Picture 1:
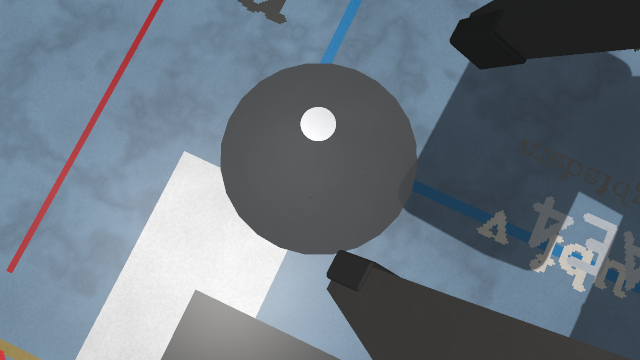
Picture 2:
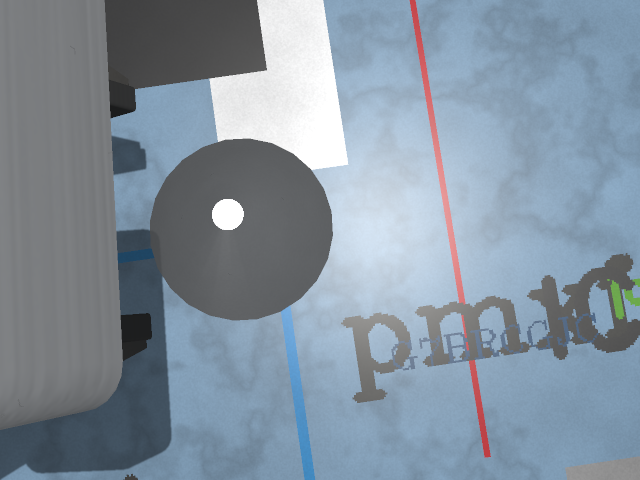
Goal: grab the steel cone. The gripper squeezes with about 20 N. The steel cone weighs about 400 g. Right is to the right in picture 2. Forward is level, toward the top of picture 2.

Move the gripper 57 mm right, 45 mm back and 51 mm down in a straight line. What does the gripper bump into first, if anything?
The steel cone
